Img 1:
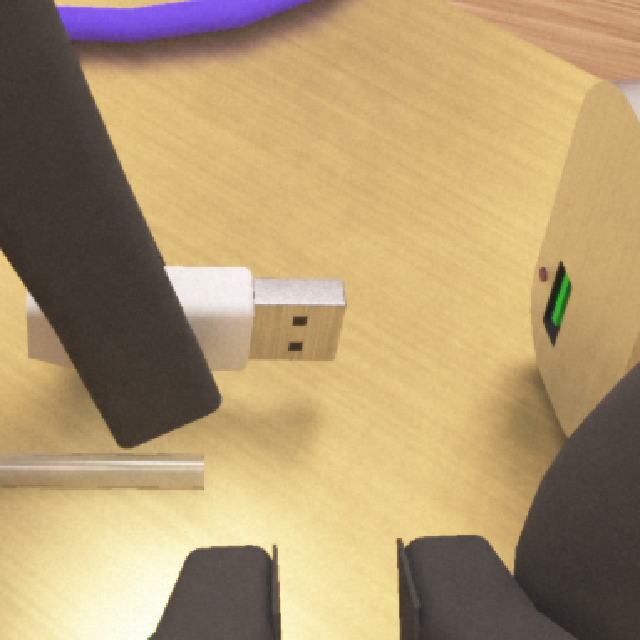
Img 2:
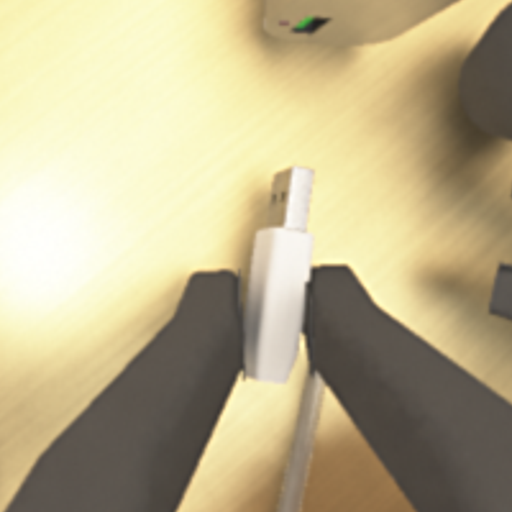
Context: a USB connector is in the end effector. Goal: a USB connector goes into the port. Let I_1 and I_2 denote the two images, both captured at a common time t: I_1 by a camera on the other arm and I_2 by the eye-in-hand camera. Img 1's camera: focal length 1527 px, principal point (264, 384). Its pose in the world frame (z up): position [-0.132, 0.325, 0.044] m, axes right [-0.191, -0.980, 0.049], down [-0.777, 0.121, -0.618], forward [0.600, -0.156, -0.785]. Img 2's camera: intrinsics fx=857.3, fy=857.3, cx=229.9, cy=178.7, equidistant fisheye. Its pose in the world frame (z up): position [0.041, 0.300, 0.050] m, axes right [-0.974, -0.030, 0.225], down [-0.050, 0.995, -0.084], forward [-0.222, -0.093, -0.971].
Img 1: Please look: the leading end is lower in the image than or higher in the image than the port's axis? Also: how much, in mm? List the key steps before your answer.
Leading end at (339, 320), port at (556, 304)
Gap along the axis ≈ 29.0 mm
Pushed straight in, it lands at (549, 296)
Its miss has a component of 9.0 px up in the image
Scale that way ≈ 7.47 px/mm
Offset = 9.0 / 7.47 = 1.2 mm
Answer: 1.2 mm higher
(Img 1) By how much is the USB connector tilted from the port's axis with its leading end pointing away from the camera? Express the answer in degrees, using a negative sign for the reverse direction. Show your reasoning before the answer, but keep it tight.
If it were straight, the USB connector would be seen about 78° from end-on
It's seen about 81° from end-on
Its back end leans 81 - 78 = 3° farther from the camera, so its leading end points closer to the camera
Answer: -3
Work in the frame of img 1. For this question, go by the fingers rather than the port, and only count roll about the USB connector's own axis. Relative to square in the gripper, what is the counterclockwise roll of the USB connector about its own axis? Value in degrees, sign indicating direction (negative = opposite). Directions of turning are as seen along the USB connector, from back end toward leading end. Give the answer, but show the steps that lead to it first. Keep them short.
Across its leading end, its midline runs from (337, 307) to (340, 334)
Square in the fingers, that would run from (337, 311) to (341, 330)
So it's rolled about 17° clockwise
Answer: -17
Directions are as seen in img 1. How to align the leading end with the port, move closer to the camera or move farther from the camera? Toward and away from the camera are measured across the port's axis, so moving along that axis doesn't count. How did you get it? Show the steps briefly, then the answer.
Img 1: leading end at (339, 320), port at (556, 304)
Img 2: leading end at (293, 171), port at (309, 25)
Let g be the gap along the axis, d the offset away from img 1's camera, and s the offset downward in img 1
s ≈ -1.2 mm
In img 1 it looks 28.1 mm out along the axis: 0.94 g + 0.34 d = 28.1
In img 2 it looks -2.7 mm across the axis (right is positive): -0.84 d + 0.54 s = -2.7
Solving: g = 29.0 mm, d = 2.4 mm
Answer: closer
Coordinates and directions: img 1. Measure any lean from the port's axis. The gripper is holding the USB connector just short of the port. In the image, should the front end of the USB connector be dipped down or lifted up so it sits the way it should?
up
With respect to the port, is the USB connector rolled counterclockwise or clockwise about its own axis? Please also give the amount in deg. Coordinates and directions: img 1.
2° clockwise
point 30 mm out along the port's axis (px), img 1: (337, 330)
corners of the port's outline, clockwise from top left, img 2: (288, 31), (307, 15), (332, 18), (312, 34)
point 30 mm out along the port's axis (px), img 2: (307, 176)
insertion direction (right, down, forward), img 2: [0.03, -1.00, 0.09]
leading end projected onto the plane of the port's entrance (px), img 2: (296, 25)
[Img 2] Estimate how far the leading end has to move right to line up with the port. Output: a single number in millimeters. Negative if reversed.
2.7
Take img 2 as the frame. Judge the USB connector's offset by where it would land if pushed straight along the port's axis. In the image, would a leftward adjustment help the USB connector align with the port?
No
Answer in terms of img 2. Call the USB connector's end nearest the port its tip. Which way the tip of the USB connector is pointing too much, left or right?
It points too much to the right.
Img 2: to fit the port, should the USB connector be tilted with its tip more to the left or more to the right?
left
